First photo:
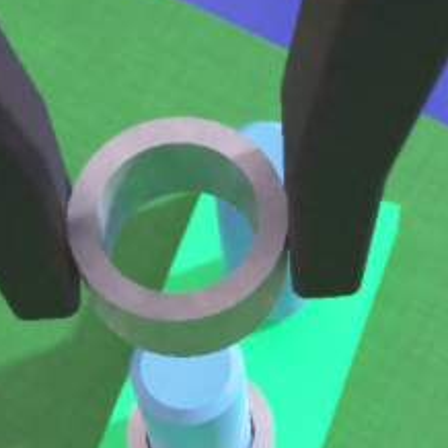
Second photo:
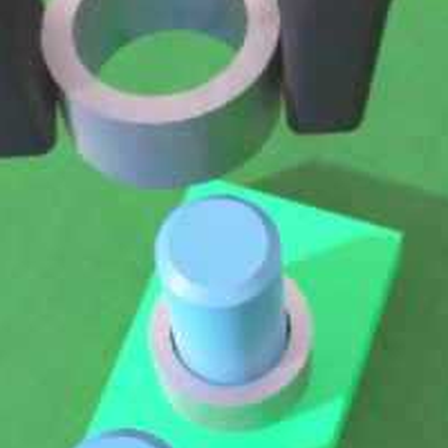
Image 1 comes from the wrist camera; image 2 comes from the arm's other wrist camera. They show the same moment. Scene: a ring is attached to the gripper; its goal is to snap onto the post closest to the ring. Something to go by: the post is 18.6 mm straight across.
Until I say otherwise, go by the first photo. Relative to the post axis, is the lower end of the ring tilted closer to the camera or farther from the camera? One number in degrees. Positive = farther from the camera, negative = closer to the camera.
4
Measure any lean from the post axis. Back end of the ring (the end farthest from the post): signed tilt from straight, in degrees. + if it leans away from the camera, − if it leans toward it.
-4°
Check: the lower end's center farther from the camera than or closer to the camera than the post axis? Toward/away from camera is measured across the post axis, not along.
Closer
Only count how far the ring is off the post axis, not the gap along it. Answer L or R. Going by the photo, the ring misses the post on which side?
R
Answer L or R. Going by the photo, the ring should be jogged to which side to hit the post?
L
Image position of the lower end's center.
[185, 261]
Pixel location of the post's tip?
[186, 366]
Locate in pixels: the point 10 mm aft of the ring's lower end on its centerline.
[179, 230]
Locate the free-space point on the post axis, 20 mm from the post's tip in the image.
[175, 315]
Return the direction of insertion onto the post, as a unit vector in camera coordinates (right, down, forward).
[0.06, 0.34, 0.94]
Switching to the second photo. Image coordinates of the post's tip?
[217, 243]
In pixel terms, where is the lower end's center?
[172, 96]
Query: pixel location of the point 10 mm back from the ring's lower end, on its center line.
[163, 46]
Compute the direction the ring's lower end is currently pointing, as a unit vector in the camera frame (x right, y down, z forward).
[0.08, 0.48, 0.87]
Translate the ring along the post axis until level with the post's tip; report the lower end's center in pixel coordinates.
[197, 238]
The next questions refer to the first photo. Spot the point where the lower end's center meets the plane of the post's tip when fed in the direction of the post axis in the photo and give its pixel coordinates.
[204, 370]
